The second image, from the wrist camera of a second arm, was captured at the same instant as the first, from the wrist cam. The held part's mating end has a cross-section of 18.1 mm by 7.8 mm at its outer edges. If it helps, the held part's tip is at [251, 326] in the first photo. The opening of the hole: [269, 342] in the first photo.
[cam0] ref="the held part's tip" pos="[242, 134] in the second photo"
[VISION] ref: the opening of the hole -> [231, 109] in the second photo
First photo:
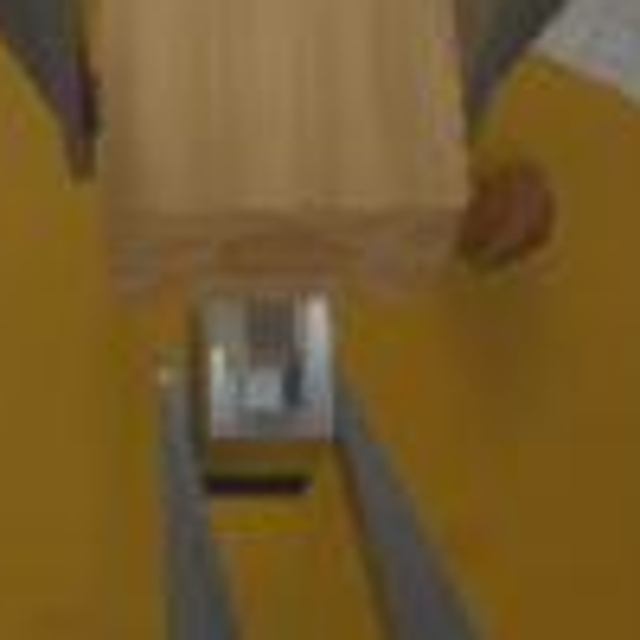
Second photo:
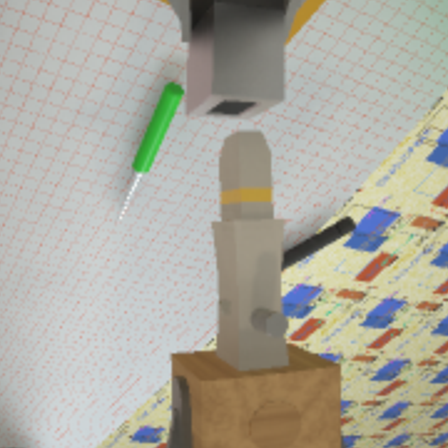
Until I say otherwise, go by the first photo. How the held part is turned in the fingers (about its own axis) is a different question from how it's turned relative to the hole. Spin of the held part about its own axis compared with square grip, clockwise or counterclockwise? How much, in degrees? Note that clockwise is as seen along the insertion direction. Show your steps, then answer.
Across its leading end, its midline runs from [231, 326] to [271, 325]
Square in the fingers, that would run from [231, 326] to [271, 325]
So it's rolled about 0°
Final answer: 0°

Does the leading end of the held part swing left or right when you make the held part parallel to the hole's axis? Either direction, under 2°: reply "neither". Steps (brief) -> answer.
Leading end at [251, 326]
50 mm back along its center line: [266, 175]
If it were straight, that would be at [298, 179]
The difference has a component of 31.4 px left
At about 9.09 px/mm, that's 31.4 / 9.09 = 3.5 mm
Its back end leans asin(3.5 / 50) = 4° that way, so its leading end points right
Final answer: left

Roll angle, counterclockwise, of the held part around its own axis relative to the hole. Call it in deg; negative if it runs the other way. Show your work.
Across its leading end, its midline runs from [231, 326] to [271, 325]
Matched to the hole, that would run from [231, 326] to [271, 325]
So it's rolled about 0°
Final answer: 0
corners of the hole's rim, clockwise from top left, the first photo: [236, 279], [297, 280], [302, 406], [240, 406]
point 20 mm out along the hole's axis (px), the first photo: [286, 293]
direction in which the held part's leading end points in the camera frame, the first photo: [-0.01, 0.32, 0.95]
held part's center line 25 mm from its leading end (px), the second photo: [246, 234]
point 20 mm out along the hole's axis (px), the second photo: [229, 189]
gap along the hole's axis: 6.0 mm
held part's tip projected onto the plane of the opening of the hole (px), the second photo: [243, 110]
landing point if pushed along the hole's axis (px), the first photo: [247, 339]
